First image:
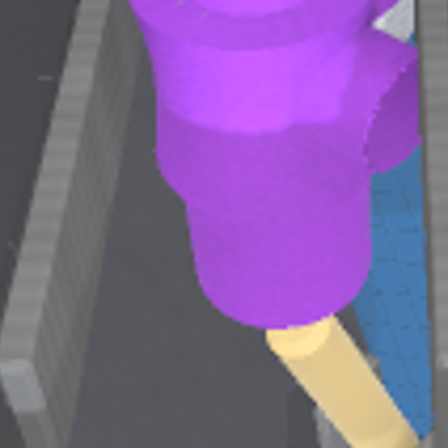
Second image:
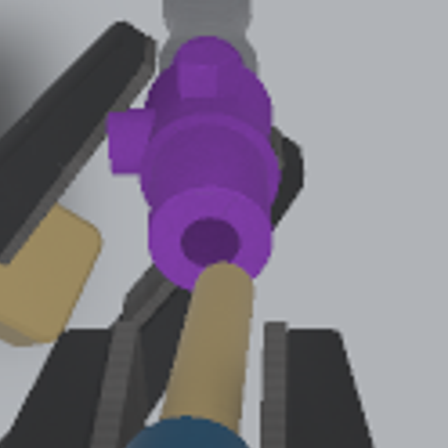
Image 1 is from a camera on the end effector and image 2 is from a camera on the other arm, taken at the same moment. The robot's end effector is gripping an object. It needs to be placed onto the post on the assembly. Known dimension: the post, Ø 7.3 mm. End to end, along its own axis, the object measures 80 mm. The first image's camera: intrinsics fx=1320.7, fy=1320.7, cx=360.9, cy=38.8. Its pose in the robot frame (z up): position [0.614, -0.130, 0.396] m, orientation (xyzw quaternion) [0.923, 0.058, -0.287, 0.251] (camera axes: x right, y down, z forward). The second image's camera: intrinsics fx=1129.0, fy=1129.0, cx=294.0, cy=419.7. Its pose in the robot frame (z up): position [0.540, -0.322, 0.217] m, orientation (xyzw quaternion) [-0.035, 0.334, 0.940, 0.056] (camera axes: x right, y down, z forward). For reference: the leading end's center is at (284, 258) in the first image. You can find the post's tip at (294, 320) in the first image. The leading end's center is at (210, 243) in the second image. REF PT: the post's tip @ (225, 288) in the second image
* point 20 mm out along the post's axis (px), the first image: (229, 232)
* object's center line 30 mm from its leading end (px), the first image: (260, 23)
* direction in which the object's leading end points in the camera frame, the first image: [0.03, 0.74, 0.67]
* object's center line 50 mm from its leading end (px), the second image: (208, 78)
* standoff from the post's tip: 0.0137 m
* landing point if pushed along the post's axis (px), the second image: (202, 273)
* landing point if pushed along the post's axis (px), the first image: (324, 316)

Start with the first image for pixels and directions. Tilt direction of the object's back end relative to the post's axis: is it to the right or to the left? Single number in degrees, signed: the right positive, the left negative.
13.5

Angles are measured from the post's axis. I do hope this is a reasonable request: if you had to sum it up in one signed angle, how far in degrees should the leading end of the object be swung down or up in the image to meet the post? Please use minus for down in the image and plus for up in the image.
+11.6°

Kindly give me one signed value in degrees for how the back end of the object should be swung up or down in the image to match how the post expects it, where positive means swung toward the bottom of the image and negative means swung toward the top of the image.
+11.6°

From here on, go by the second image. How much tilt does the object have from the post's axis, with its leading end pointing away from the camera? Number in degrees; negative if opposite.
16.3

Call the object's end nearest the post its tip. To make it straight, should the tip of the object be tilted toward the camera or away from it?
The tip should be tilted 16.3° toward the camera.
